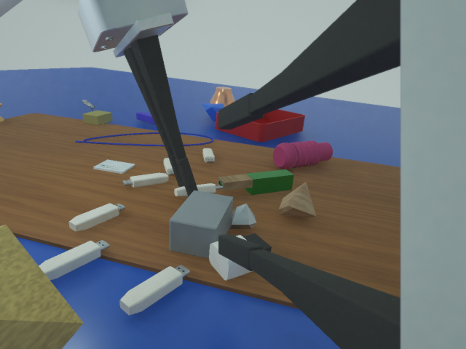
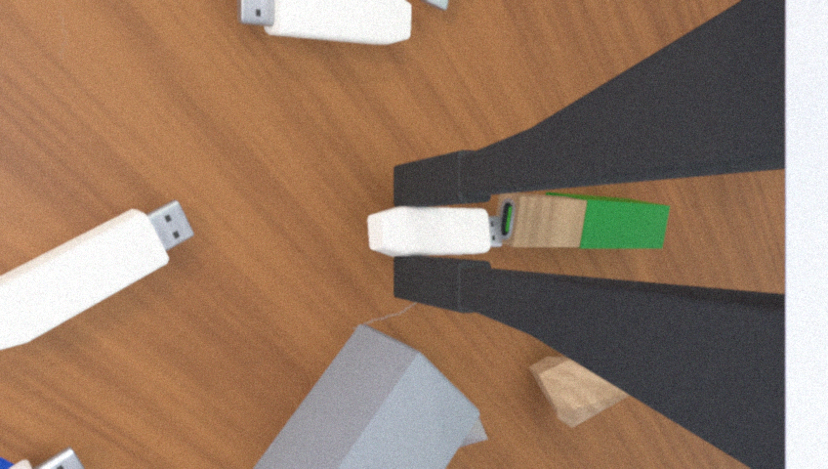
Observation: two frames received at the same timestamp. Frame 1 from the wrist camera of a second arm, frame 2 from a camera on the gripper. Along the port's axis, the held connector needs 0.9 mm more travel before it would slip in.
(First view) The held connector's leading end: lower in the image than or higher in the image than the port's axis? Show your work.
Tip at [221, 187], port at [220, 183]
Gap along the axis ≈ 0.9 mm
Pushed straight in, it lands at [222, 186]
Its miss has a component of 3.2 px down in the image
Scale that way ≈ 1.16 px/mm
Offset = 3.2 / 1.16 = 2.8 mm
So: Lower
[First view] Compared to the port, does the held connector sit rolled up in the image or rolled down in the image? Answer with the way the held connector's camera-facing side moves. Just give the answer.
Up
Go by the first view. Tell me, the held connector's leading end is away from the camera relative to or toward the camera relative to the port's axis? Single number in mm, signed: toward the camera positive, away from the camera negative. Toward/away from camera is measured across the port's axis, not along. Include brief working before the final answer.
The first view: tip at [221, 187], port at [220, 183]
The second view: tip at [498, 231], port at [506, 219]
Let g be the gap along the axis, d the offset away from the first view's camera, and s the offset downward in the first view
s ≈ 2.8 mm
In the first view it looks -0.2 mm out along the axis: 0.92 g + 0.38 d = -0.2
In the second view it looks 3.4 mm across the axis (down is positive): -0.95 d + 0.3 s = 3.4
Solving: g = 0.9 mm, d = -2.7 mm
So: 2.7
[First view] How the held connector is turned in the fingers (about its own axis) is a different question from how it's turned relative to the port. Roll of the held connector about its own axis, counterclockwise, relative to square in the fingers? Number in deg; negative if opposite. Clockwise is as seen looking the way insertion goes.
7
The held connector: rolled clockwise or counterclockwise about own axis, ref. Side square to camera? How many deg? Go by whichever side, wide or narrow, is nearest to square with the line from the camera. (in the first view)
Unclear from this view: somewhere between 18° clockwise and 30° counterclockwise. I'd look again from closer, or from another side.
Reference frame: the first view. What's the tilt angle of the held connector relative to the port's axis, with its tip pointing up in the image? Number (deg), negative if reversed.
0
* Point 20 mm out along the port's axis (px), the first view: [198, 186]
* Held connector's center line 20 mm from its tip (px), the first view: [199, 189]
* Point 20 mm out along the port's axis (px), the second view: [450, 216]
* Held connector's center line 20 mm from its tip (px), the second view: [441, 231]
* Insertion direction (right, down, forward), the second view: [0.77, 0.02, 0.64]
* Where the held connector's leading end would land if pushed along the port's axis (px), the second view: [500, 231]
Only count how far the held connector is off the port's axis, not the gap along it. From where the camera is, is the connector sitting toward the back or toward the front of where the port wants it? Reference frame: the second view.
back
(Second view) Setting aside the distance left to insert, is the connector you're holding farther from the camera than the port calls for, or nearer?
Farther
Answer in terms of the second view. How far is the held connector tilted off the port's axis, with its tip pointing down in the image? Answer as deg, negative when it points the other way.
-1
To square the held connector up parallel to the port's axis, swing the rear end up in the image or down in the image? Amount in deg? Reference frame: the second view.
1° up
